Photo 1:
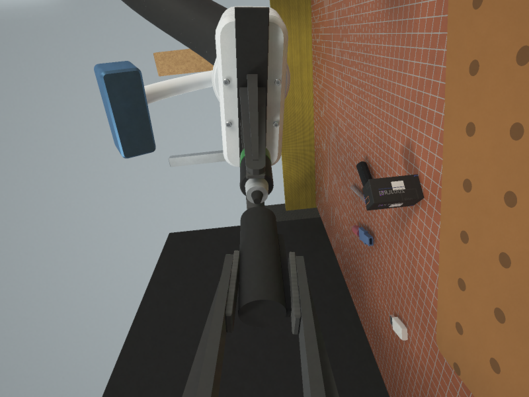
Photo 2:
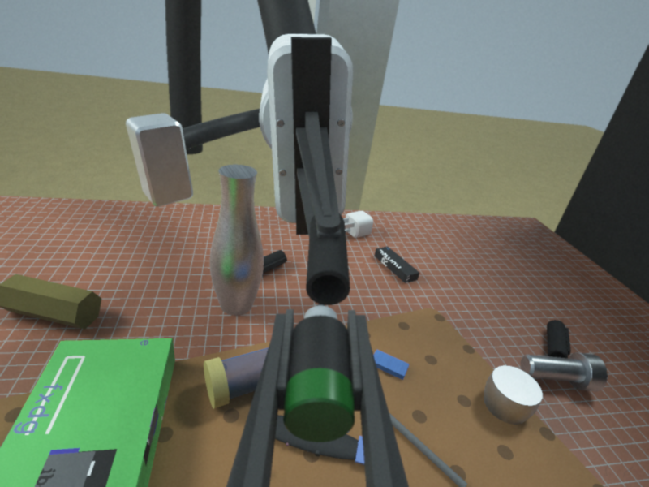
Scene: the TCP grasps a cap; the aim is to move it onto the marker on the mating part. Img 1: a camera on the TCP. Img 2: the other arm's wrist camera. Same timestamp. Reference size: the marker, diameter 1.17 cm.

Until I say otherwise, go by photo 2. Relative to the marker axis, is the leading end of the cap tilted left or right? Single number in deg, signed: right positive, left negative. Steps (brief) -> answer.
Leading end at (328, 288)
30 mm back along its center line: (327, 244)
If it were straight, that would be at (327, 244)
The difference has a component of 0.0 px left
At about 2.36 px/mm, that's 0.0 / 2.36 = 0.0 mm
Its back end leans asin(0.0 / 30) = 0° that way
Answer: 0
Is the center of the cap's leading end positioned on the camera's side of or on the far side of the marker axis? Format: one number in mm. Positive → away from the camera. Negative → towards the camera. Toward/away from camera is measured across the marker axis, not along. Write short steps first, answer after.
Photo 2: leading end at (328, 288), marker at (320, 308)
Photo 1: leading end at (258, 219), marker at (257, 201)
Let g be the gap along the axis, d the offset away from photo 2's camera, and s the offset to the right in photo 2
s ≈ 2.4 mm
In photo 2 it looks 6.8 mm out along the axis: 0.66 g - 0.75 d + 0.01 s = 6.8
In photo 1 it looks 0.0 mm across the axis (right is positive): 1.0 d - 0.06 s = 0.0
Solving: g = 10.4 mm, d = 0.1 mm
Answer: 0.1
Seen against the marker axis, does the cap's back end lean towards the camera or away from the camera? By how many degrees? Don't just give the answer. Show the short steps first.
Leading end at (328, 288)
30 mm back along its center line: (327, 244)
If it were straight, that would be at (327, 244)
The difference has a component of 0.0 px towards the camera
At about 2.01 px/mm, that's 0.0 / 2.01 = 0.0 mm
Its back end leans asin(0.0 / 30) = 0° that way
Answer: 0 degrees
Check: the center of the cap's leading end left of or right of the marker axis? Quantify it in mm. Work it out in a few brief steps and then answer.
Leading end at (328, 288), marker at (320, 308)
Gap along the axis ≈ 10.5 mm
Pushed straight on, it lands at (328, 308)
Its miss has a component of 7.3 px right
Scale that way ≈ 2.99 px/mm
Offset = 7.3 / 2.99 = 2.4 mm
Answer: 2.4 mm right
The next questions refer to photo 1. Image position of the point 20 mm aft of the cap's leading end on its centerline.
(259, 253)
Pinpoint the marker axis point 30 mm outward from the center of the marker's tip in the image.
(259, 248)
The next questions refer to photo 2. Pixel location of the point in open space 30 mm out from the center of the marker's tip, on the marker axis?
(321, 257)
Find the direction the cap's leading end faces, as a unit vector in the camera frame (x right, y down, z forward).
[0.00, 0.53, -0.85]
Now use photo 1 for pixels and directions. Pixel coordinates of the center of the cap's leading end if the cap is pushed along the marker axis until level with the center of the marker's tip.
(257, 205)
